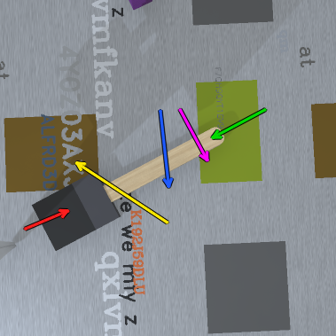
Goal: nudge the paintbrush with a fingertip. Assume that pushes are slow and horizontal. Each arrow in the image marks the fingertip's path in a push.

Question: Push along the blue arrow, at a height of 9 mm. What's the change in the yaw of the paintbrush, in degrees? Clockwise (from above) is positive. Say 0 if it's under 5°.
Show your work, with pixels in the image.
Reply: The push goes from [160, 110] to [168, 186].
In the image, it goes mostly down.
The center of mass is at [112, 191].
The push's line passes right of the center of mass.
Pushing down, right of the center of mass, turns it clockwise.
Answer: 19
